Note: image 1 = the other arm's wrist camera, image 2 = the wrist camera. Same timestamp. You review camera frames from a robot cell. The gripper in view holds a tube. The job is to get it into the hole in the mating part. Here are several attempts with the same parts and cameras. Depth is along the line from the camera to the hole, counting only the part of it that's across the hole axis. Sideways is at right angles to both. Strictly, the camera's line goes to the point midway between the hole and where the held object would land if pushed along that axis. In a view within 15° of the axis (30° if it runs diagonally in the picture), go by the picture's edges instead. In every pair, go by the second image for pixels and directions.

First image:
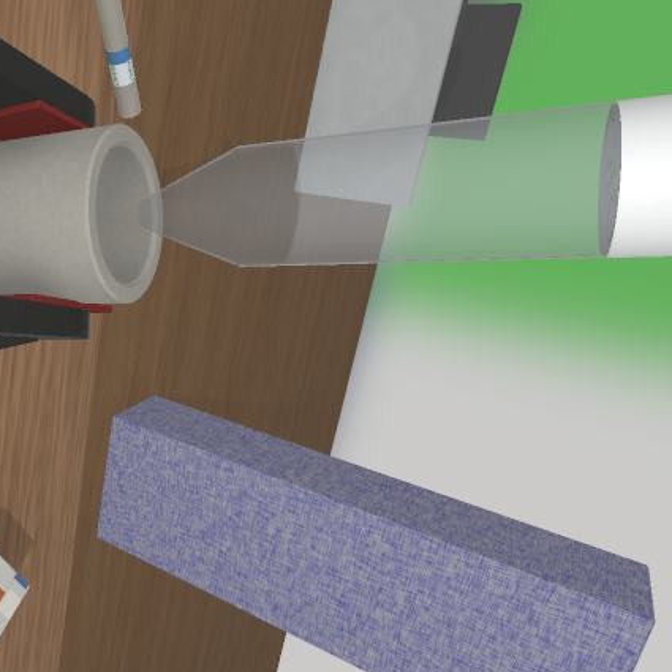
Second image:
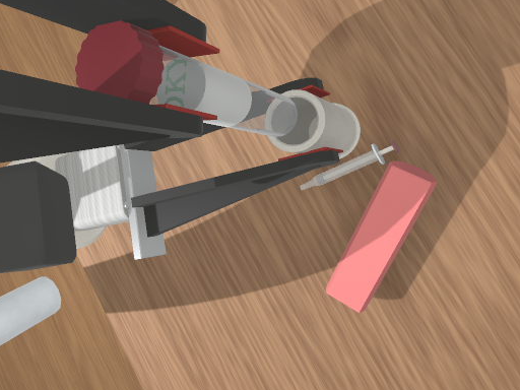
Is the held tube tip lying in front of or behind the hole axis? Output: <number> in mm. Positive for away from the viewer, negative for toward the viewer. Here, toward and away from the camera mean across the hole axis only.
0.0
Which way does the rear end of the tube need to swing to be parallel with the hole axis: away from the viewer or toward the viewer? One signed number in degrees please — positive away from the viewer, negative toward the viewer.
0
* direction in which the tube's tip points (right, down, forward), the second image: [0.58, 0.05, 0.81]

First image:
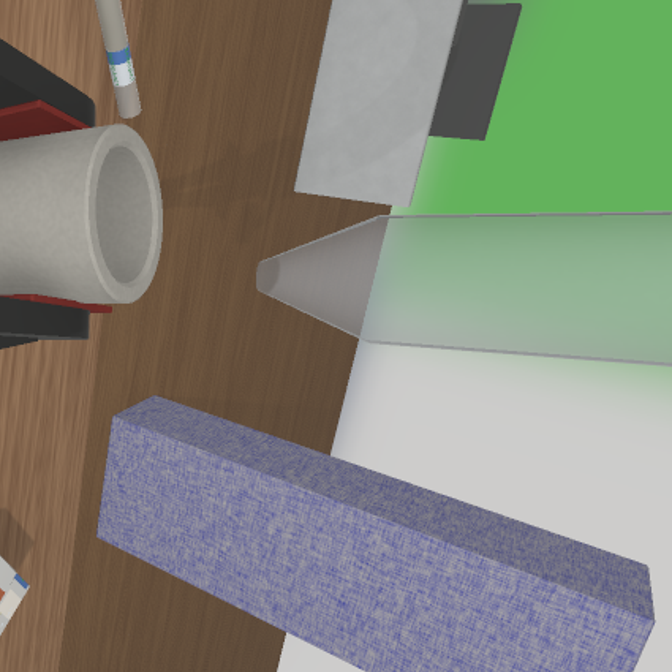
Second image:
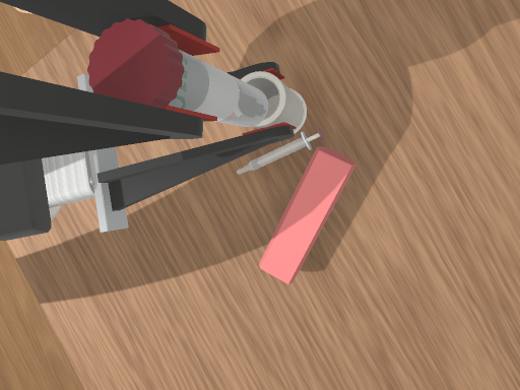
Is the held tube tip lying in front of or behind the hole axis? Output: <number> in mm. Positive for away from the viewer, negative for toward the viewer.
-8.3
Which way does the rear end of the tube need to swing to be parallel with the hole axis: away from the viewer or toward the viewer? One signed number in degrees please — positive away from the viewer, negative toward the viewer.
2
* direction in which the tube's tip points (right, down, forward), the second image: [0.42, -0.01, 0.91]

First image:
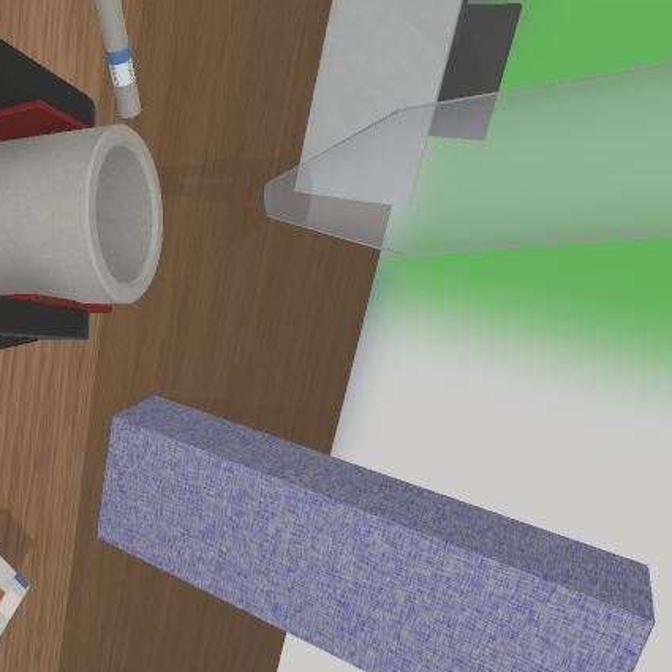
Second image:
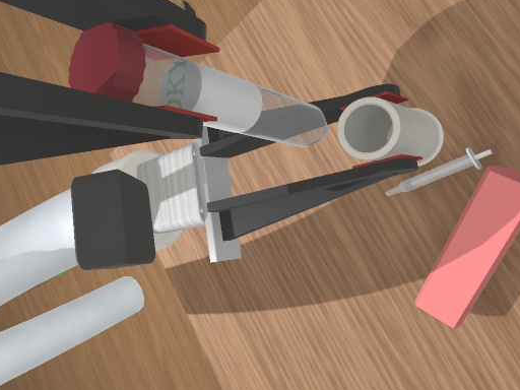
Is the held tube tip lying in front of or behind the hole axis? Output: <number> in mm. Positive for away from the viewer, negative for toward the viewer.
6.2
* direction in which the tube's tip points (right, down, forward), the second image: [0.72, 0.10, 0.69]

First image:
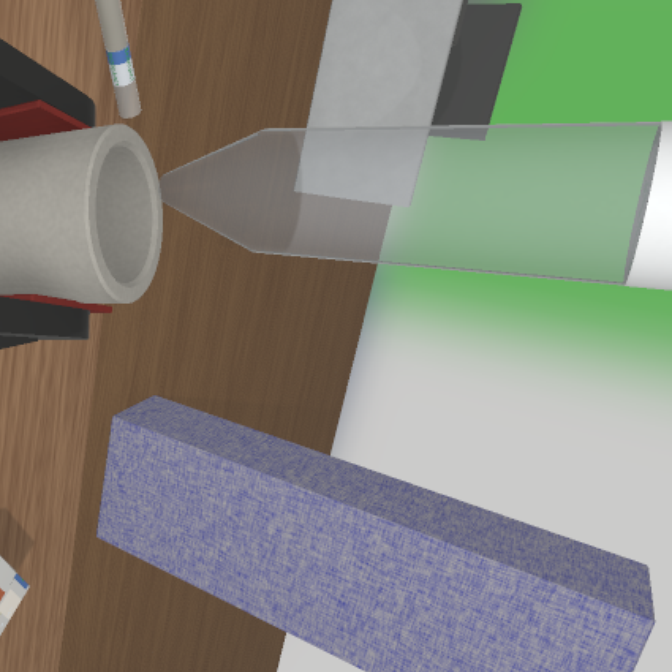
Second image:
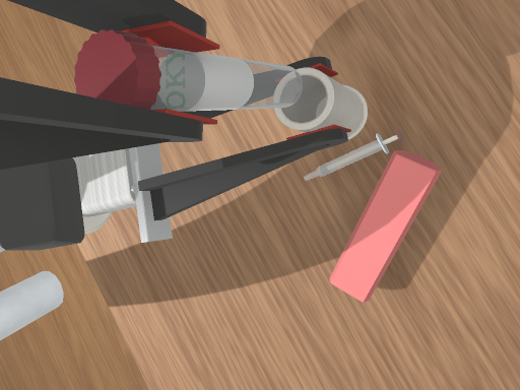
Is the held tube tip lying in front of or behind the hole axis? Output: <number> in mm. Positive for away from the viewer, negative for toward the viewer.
1.9
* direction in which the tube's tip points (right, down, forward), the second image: [0.61, -0.10, 0.79]

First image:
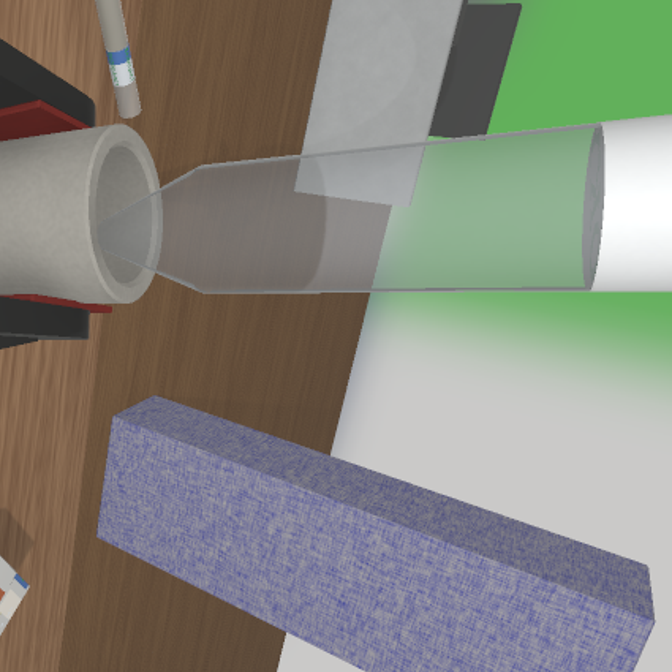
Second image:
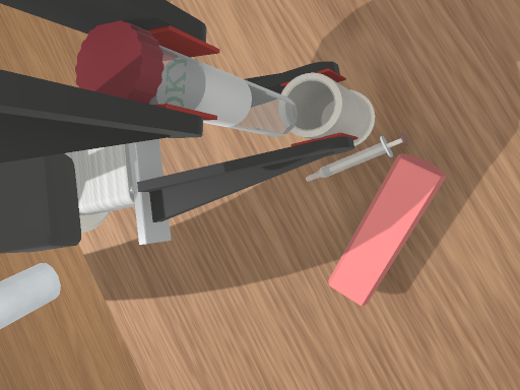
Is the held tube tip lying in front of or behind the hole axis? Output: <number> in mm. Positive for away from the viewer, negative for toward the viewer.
4.2
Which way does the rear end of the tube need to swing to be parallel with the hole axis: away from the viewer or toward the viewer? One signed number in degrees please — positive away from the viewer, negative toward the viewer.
0
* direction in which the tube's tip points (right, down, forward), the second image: [0.58, 0.05, 0.81]

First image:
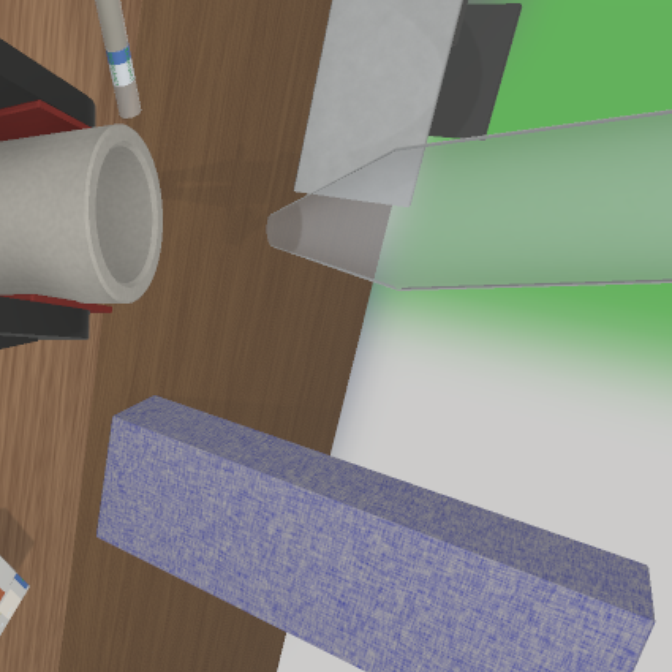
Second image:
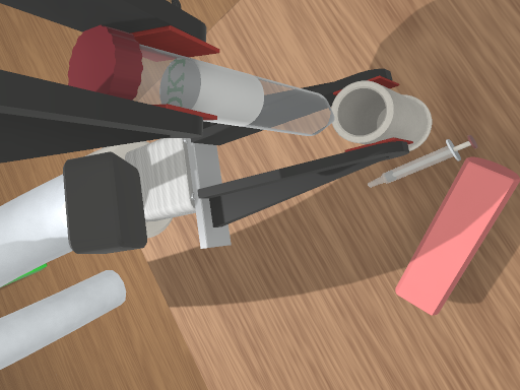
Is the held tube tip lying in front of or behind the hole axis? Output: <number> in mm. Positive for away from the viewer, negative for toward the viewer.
1.3
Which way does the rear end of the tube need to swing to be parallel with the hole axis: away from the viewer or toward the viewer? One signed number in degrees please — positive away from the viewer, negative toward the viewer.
-4
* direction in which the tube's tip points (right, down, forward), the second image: [0.74, 0.05, 0.67]
